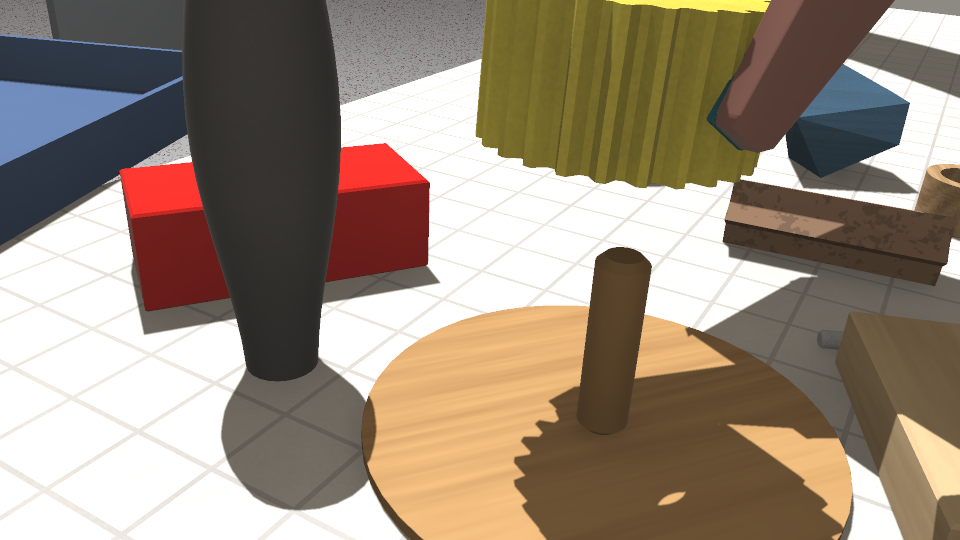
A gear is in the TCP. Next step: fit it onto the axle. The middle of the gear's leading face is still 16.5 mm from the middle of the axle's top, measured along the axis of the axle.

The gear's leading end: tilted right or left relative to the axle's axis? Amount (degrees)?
Left, 1°

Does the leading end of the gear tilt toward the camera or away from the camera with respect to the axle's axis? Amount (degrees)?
Toward, 3°

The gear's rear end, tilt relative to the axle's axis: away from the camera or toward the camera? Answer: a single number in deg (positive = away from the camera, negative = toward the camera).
+3

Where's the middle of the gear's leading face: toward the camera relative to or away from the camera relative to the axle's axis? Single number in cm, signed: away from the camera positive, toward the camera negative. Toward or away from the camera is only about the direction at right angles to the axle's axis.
+0.60

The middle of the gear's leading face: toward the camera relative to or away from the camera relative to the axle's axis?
Away
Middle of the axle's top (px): (624, 255)
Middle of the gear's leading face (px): (613, 144)
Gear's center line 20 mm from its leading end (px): (632, 15)
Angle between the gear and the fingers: 34°
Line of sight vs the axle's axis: 65°
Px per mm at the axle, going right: 6.2
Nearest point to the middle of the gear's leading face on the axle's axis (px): (637, 158)
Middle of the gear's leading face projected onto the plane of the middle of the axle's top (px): (601, 237)
